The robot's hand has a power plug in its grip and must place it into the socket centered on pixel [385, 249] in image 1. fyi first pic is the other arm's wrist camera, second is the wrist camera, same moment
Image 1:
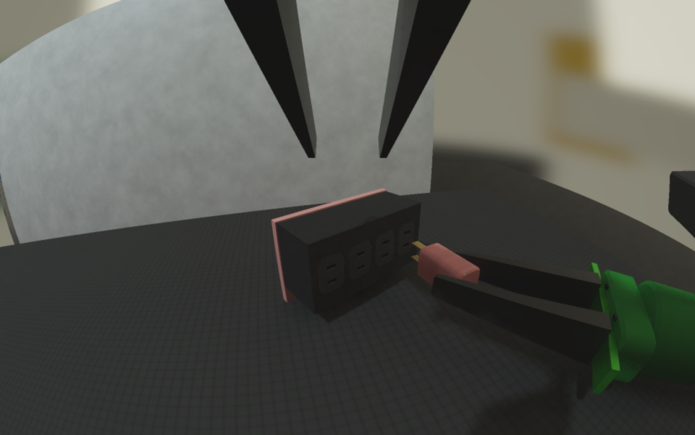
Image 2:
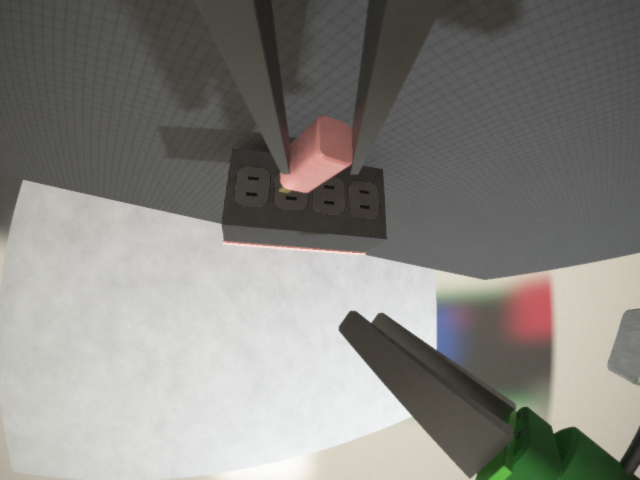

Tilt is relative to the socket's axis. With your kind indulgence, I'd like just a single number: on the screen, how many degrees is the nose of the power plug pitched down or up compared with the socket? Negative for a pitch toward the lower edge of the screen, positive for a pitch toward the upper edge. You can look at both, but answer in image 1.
+8°

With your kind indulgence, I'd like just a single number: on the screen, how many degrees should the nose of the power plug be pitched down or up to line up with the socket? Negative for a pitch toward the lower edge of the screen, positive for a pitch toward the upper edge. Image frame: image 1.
-8°

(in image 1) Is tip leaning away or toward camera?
away

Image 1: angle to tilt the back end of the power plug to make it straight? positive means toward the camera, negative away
-14°

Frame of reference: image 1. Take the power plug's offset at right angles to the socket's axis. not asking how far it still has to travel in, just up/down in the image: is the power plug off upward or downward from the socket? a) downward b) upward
b

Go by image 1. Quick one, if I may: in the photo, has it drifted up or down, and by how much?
Up, 10 mm

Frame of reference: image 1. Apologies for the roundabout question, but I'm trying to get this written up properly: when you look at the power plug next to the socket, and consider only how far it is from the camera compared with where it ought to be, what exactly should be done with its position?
Move it closer to the camera

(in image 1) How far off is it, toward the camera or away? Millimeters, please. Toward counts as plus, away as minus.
-4 mm
